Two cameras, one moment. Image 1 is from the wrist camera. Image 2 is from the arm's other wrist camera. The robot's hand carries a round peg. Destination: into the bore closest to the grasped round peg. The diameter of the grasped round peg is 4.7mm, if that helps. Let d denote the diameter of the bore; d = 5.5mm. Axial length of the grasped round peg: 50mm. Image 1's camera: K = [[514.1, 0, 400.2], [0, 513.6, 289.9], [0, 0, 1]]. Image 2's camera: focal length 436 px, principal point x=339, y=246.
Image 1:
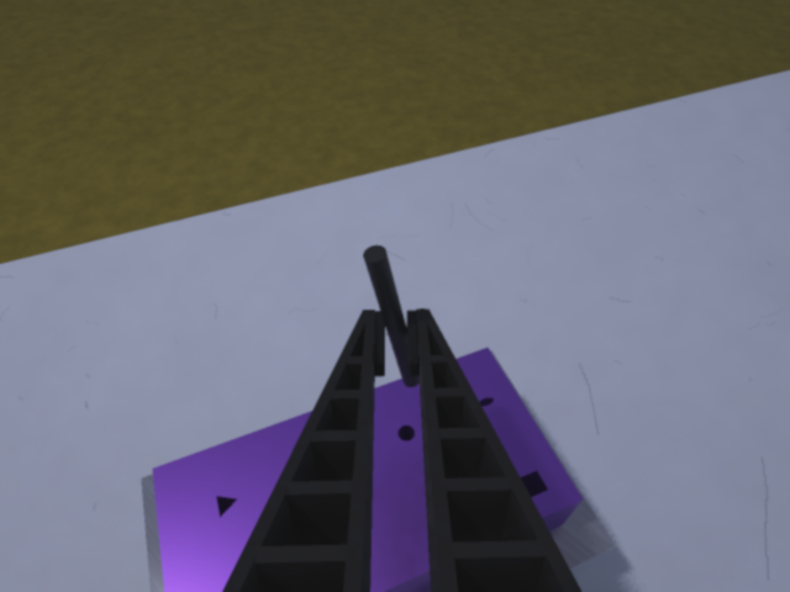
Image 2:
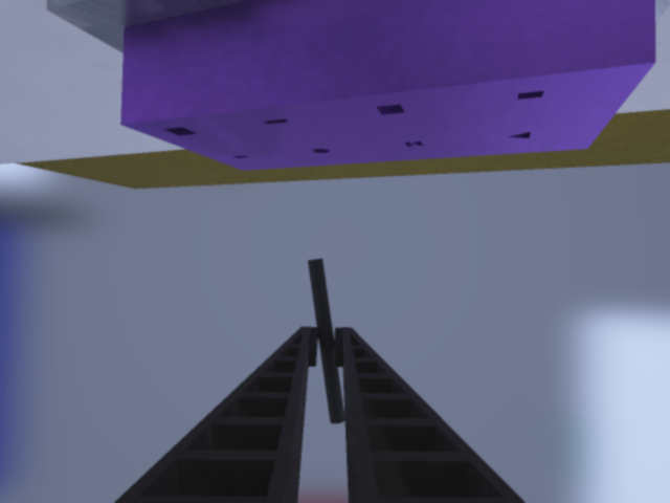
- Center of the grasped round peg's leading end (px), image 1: x=411, y=379
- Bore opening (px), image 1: x=406, y=433
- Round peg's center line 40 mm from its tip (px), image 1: x=383, y=284
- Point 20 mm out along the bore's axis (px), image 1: x=406, y=403
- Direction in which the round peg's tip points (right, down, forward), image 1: [0.16, 0.63, 0.76]
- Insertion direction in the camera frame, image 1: [0.00, 0.65, 0.76]
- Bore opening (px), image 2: x=321, y=150
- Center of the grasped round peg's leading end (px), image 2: x=315, y=259
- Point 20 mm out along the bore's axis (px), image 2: x=319, y=214
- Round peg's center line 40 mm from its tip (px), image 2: x=333, y=389
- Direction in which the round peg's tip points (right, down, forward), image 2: [-0.14, -0.99, 0.03]
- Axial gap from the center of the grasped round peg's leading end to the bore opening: 33.7 mm
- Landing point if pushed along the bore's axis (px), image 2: x=317, y=150
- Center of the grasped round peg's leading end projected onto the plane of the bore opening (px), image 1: x=410, y=433
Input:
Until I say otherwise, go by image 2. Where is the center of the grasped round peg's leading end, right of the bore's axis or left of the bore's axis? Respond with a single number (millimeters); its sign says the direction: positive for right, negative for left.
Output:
-1.2
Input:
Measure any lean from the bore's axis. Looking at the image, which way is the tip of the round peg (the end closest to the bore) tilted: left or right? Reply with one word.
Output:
left
